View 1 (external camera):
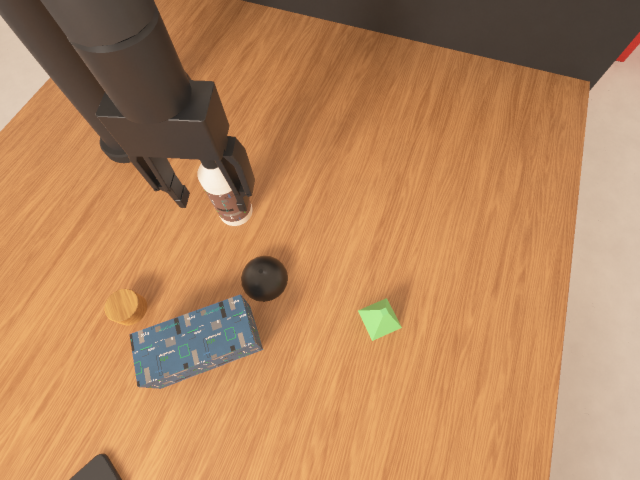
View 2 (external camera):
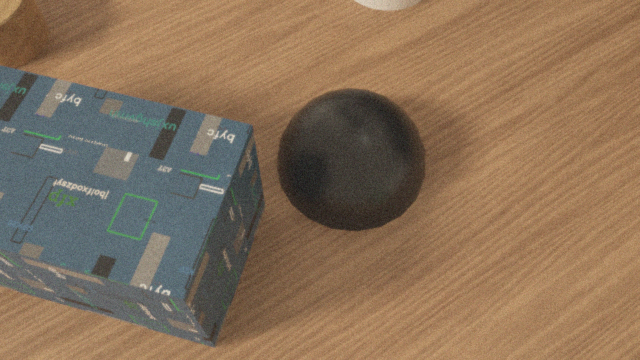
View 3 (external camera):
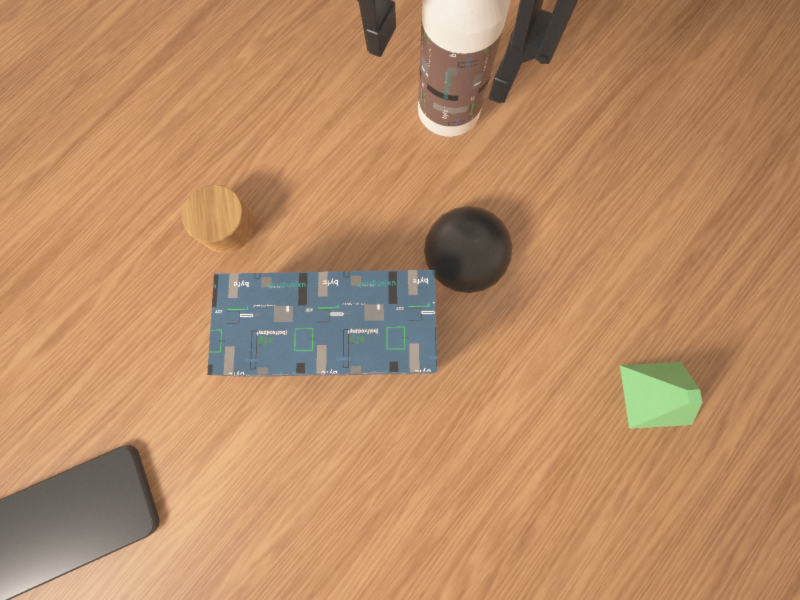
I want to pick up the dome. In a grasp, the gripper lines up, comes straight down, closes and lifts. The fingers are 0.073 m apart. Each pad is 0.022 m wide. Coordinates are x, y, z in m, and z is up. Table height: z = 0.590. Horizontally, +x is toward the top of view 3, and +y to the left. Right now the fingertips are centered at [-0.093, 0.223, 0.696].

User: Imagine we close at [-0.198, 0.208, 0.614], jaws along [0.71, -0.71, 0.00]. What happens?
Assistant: A finger hits the box on the way in.
